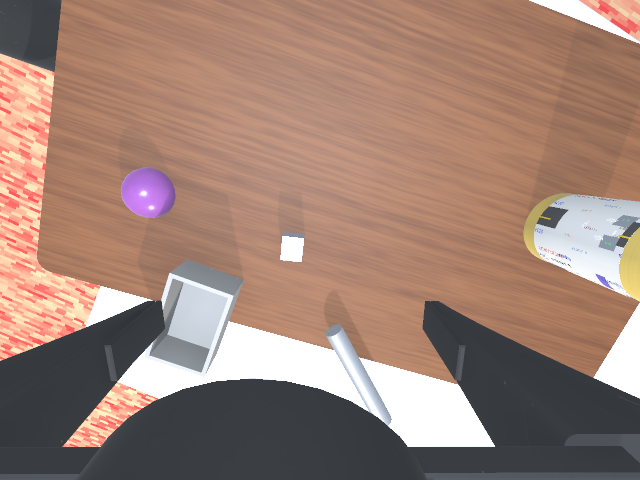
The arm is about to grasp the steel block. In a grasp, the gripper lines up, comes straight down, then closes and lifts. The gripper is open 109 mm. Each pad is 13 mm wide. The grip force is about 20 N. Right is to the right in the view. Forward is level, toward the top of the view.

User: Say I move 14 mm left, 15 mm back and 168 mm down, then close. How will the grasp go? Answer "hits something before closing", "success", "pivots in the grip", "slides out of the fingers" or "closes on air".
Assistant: success

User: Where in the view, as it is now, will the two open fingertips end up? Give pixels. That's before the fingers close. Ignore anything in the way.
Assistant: (236, 245) and (349, 245)

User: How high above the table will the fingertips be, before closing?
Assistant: 10 mm
